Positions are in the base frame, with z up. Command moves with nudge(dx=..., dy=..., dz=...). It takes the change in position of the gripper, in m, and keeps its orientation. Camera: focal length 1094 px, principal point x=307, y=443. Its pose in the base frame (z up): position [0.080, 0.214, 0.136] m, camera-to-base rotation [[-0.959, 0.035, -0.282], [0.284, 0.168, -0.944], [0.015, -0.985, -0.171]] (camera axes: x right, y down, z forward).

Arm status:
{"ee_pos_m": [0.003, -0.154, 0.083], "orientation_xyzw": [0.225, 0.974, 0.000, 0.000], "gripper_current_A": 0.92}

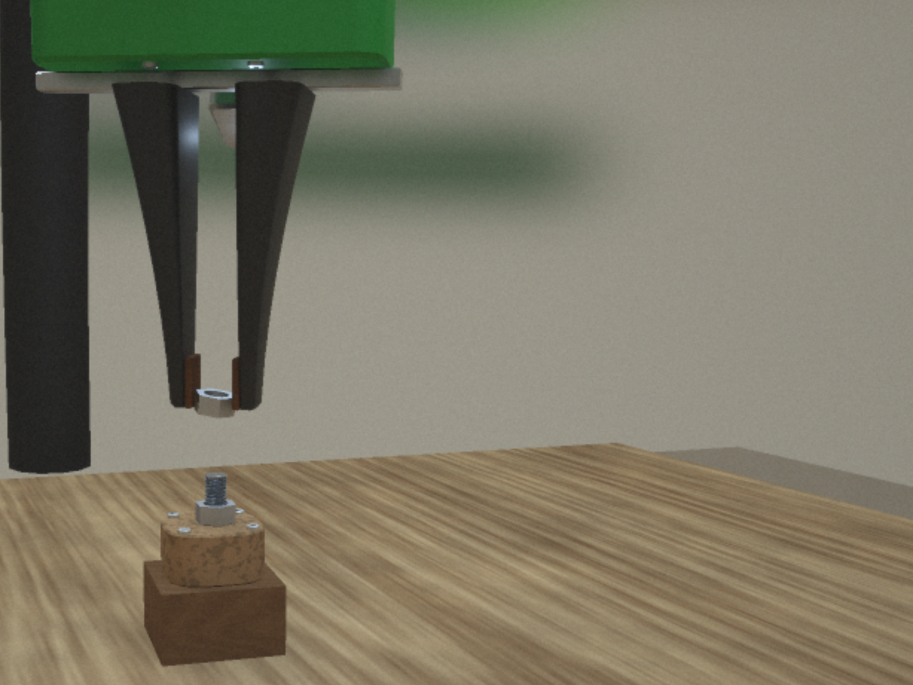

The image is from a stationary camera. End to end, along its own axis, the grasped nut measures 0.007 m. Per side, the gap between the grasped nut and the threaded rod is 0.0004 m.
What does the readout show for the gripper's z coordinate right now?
0.083 m

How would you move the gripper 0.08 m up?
nudge(dx=0.000, dy=0.000, dz=0.080)

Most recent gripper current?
0.92 A
